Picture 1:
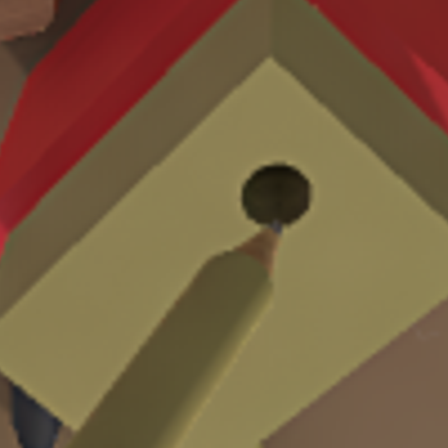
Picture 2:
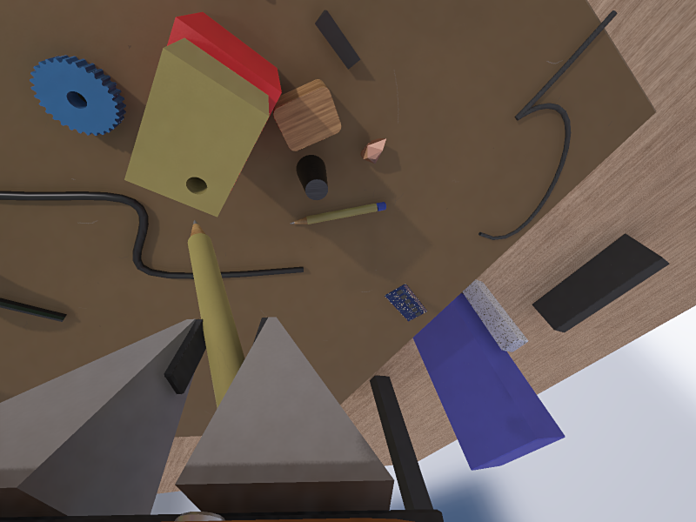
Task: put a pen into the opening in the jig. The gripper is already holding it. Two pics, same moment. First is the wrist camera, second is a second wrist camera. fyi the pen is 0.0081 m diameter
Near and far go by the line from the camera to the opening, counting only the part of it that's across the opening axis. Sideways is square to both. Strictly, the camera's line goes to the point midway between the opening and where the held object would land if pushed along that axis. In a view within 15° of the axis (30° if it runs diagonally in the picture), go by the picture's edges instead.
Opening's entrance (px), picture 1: (276, 196)
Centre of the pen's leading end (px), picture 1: (279, 223)
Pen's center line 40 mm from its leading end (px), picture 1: (157, 398)
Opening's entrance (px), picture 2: (196, 185)
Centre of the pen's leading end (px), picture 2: (194, 221)
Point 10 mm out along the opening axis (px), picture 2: (192, 196)
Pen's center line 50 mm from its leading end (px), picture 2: (213, 302)
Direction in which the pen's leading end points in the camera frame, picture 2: [-0.47, -0.58, 0.66]
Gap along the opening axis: 20 mm
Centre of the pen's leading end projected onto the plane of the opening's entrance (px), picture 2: (202, 197)
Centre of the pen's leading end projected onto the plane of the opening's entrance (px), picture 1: (279, 152)

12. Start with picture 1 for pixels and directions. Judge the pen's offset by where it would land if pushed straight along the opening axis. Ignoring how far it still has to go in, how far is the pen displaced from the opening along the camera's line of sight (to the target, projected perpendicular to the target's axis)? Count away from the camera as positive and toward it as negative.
-6 mm

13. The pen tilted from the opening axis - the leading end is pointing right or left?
Right

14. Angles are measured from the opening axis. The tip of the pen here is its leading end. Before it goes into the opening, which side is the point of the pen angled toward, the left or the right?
It's angled toward the right.

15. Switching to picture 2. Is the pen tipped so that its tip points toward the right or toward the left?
Its tip points toward the left.

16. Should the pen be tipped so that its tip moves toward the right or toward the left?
Its tip should move toward the right.
